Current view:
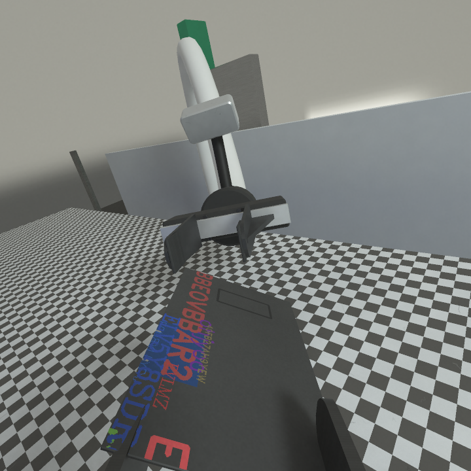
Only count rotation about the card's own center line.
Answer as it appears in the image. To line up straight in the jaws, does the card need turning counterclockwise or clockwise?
Counterclockwise
